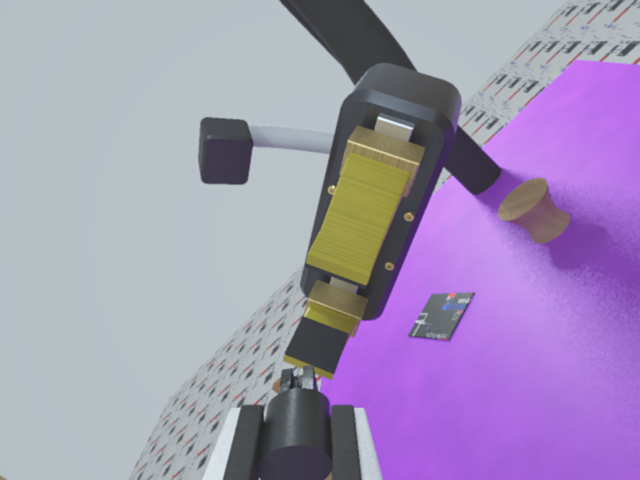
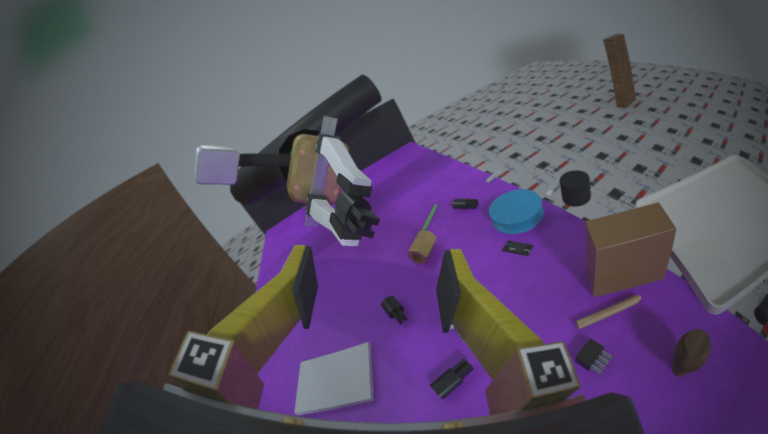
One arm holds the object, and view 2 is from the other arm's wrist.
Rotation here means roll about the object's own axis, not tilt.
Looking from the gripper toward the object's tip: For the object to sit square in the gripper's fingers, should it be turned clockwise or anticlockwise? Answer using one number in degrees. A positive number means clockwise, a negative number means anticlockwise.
10
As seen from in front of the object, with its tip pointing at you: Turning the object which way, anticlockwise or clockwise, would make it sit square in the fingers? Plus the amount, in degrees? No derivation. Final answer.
10° anticlockwise
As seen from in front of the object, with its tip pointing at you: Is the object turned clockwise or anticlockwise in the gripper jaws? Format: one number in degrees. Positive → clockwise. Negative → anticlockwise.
10
